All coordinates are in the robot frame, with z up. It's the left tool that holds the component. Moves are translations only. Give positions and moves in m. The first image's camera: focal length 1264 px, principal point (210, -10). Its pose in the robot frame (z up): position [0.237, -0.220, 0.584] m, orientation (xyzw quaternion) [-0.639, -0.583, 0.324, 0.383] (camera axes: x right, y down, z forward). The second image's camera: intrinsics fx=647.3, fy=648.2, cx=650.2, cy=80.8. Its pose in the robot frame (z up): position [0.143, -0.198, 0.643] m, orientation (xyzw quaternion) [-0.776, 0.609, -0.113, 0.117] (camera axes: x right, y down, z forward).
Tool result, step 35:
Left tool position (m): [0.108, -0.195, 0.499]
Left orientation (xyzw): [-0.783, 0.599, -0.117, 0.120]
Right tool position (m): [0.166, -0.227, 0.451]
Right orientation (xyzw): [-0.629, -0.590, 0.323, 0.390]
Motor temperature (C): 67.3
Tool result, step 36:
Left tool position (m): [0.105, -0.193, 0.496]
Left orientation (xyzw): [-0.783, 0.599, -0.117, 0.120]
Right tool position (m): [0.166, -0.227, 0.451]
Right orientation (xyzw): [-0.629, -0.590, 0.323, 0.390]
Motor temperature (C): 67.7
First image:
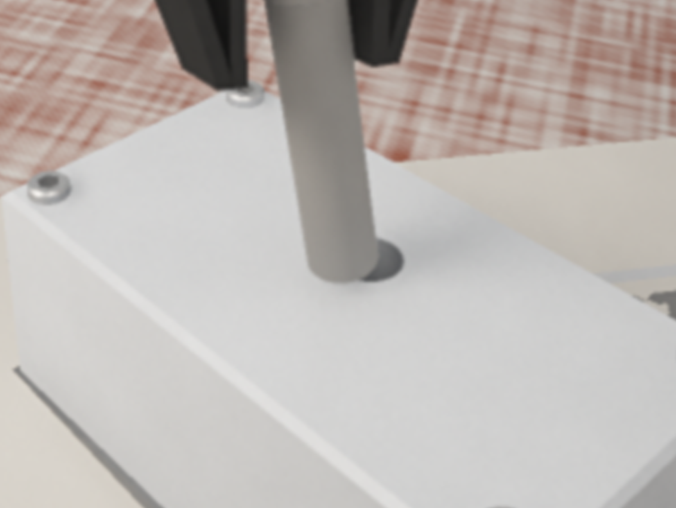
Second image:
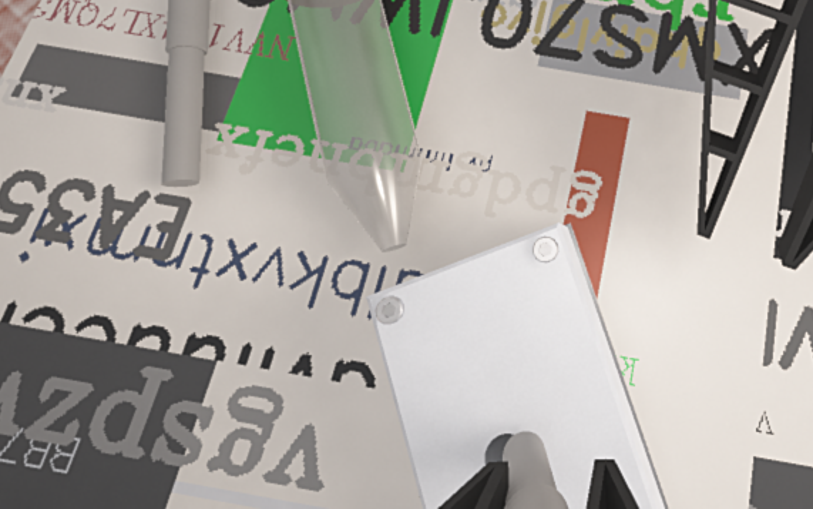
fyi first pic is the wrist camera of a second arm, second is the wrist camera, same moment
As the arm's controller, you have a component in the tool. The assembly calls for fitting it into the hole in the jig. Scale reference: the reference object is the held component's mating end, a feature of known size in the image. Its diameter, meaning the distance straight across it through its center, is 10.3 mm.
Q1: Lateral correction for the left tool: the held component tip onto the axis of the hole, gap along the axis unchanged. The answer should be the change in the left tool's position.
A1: [-0.002, 0.004, 0.000]
